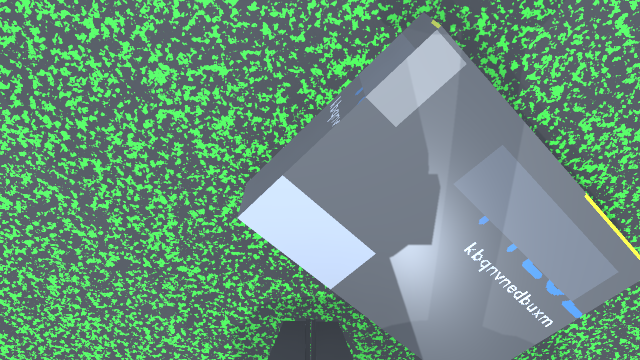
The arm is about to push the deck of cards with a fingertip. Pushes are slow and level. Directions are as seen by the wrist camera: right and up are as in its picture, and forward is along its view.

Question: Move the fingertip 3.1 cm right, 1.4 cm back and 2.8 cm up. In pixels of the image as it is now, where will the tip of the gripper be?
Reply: [416, 255]

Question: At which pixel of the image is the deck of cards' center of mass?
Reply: [444, 226]

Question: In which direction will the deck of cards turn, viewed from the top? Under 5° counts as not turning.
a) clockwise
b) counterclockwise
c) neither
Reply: c
